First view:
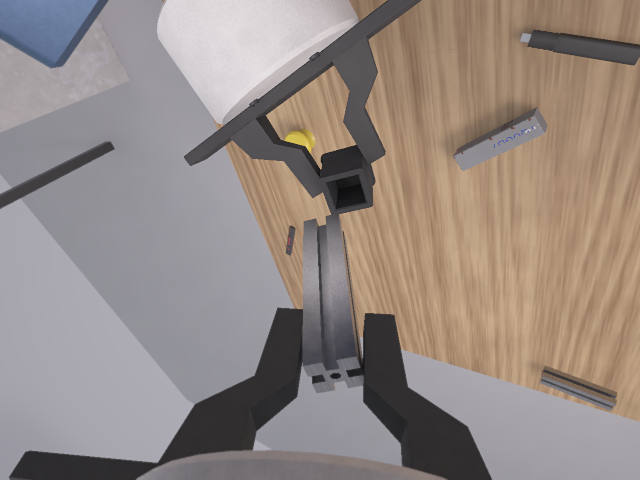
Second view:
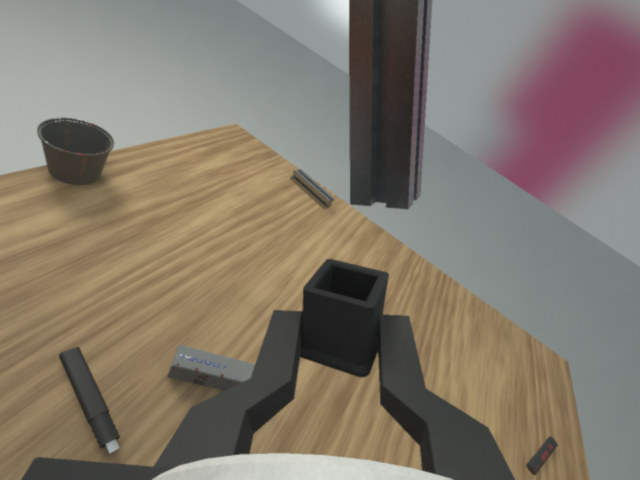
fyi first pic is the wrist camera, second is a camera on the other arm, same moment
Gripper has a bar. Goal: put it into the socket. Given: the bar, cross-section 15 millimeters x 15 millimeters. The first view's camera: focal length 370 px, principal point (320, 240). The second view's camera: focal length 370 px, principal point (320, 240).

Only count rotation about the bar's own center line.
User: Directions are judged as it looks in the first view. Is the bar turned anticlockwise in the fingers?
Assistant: yes
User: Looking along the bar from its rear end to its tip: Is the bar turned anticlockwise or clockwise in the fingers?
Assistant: anticlockwise
